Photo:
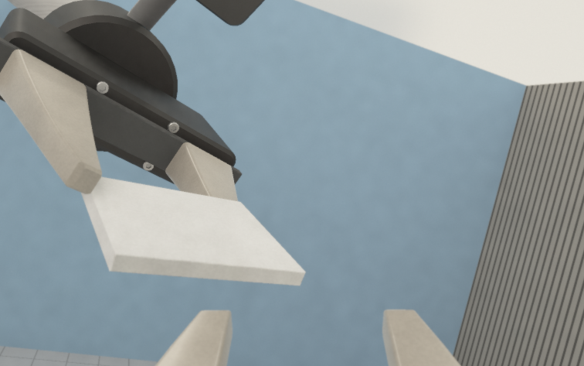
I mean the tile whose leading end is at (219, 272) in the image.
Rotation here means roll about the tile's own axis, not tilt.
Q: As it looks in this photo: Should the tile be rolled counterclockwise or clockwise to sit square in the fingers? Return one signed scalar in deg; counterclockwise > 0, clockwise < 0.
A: -15
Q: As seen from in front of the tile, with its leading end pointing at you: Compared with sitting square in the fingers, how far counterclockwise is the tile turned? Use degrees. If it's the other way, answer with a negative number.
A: 15
